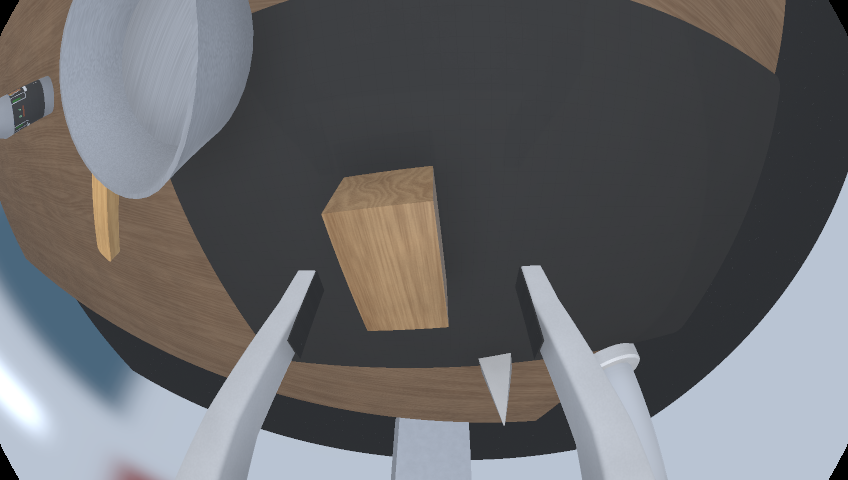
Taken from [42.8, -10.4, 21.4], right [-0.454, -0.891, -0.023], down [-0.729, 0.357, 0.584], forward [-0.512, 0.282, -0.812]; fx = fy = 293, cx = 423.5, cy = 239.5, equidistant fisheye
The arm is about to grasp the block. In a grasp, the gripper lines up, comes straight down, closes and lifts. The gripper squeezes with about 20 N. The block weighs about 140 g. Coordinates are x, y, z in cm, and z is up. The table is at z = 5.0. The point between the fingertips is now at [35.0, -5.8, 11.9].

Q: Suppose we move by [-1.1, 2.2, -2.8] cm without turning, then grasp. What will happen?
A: It's held firmly, and lifts cleanly.

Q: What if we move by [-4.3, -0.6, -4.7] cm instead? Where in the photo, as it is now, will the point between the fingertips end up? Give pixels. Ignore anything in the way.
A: [459, 270]

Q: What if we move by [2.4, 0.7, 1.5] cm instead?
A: [368, 272]

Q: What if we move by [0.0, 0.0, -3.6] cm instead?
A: [419, 234]

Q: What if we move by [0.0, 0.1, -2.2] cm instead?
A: [416, 251]
